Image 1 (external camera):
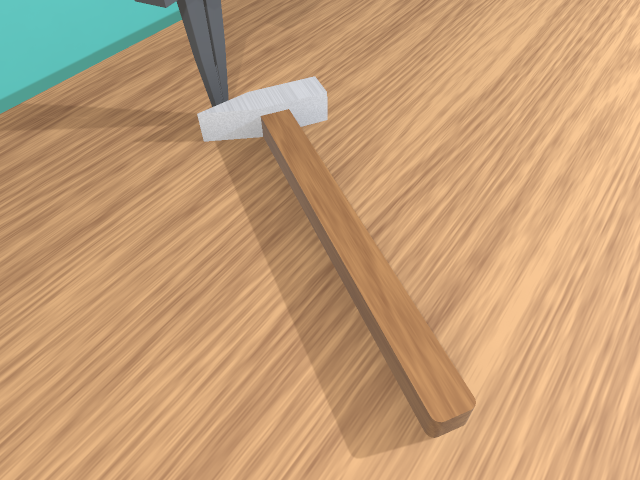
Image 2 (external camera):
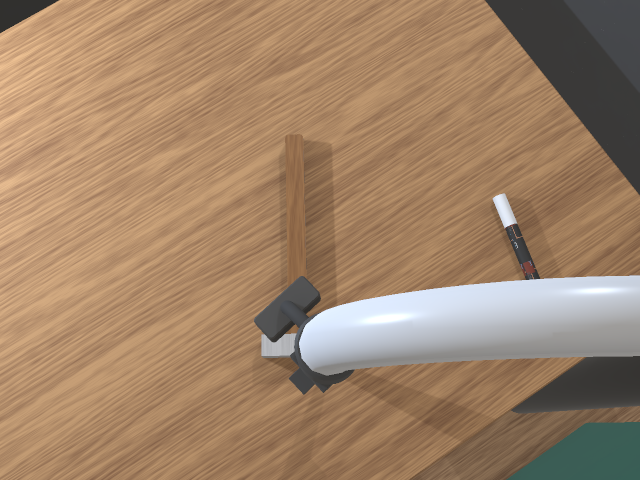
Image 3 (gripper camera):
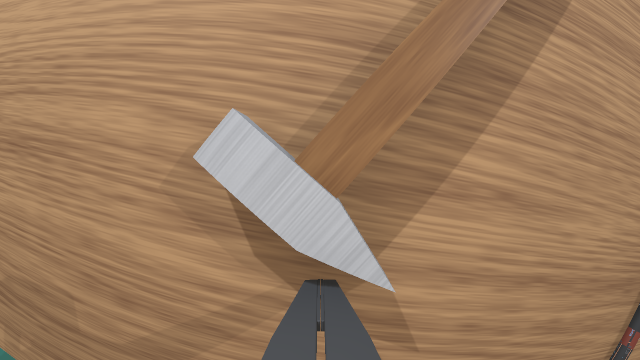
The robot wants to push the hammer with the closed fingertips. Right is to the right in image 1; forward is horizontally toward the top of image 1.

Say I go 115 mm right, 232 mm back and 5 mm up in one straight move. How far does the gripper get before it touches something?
About 9 mm
